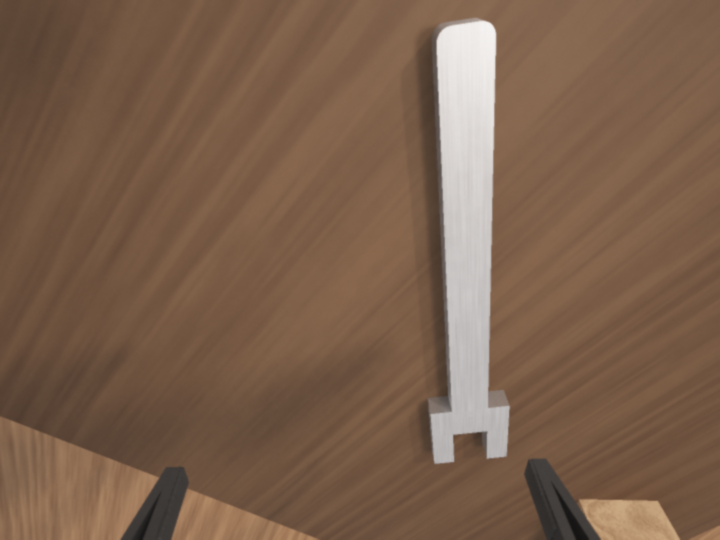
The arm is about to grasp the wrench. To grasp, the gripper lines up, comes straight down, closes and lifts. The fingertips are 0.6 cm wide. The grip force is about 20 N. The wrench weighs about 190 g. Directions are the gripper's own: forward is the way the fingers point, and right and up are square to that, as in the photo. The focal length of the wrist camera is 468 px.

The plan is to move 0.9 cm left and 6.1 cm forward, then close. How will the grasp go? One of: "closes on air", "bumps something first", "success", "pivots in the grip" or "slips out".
bumps something first

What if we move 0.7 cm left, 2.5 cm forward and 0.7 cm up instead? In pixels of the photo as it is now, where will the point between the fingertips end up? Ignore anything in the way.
(330, 375)

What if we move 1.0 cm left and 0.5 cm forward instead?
(318, 454)

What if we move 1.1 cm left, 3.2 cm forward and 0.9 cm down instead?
(321, 396)

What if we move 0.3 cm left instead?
(343, 470)

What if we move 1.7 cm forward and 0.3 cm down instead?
(356, 423)
